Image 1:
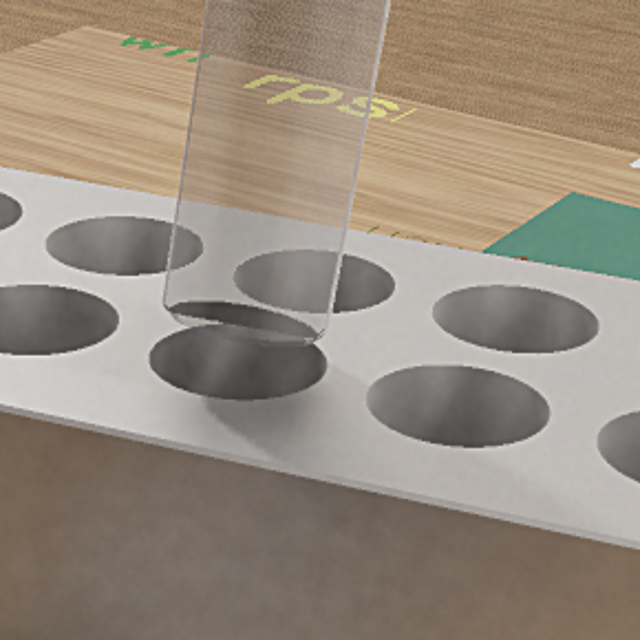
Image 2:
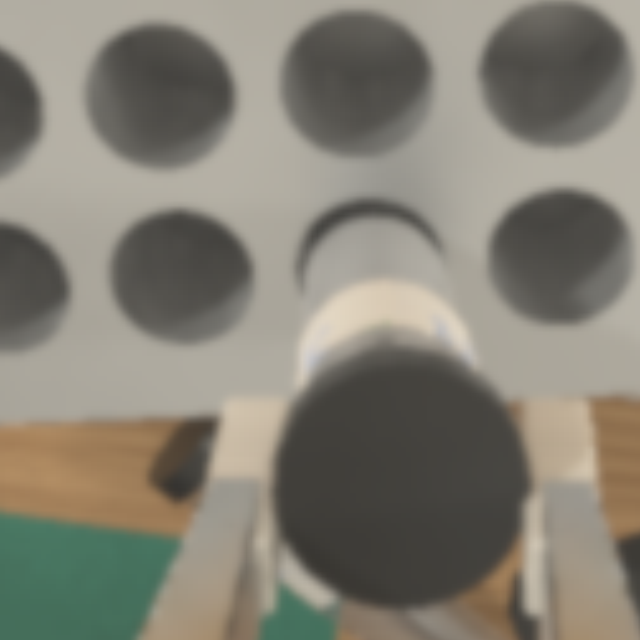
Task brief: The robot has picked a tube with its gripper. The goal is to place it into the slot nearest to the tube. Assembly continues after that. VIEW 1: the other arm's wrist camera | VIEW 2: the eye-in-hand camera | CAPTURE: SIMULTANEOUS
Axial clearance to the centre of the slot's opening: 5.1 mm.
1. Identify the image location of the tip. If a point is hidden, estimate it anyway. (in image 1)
[244, 323]

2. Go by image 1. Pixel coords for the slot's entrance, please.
[238, 360]

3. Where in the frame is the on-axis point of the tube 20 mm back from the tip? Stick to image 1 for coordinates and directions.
[272, 153]

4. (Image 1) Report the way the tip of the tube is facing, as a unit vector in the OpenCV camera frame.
[-0.18, 0.89, 0.42]

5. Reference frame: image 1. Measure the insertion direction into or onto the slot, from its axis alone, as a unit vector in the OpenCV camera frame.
[-0.05, 0.82, 0.56]

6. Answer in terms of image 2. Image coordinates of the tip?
[374, 285]

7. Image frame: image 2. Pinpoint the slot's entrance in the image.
[370, 268]

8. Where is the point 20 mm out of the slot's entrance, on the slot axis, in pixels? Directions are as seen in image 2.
[365, 327]

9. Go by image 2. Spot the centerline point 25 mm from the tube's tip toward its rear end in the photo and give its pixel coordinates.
[380, 328]

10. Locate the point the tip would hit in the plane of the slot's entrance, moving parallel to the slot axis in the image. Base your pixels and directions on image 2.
[375, 270]

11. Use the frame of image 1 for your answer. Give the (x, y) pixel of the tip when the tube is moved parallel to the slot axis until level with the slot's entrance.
[242, 363]

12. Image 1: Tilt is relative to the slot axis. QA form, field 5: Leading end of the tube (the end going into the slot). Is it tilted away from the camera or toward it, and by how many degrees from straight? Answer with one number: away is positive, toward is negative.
-9°

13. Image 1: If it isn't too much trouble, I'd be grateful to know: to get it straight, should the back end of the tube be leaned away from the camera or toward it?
Toward

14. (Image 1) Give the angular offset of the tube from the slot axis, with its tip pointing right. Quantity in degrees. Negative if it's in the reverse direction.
-8

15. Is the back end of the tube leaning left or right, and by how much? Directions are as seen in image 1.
Right, 8°
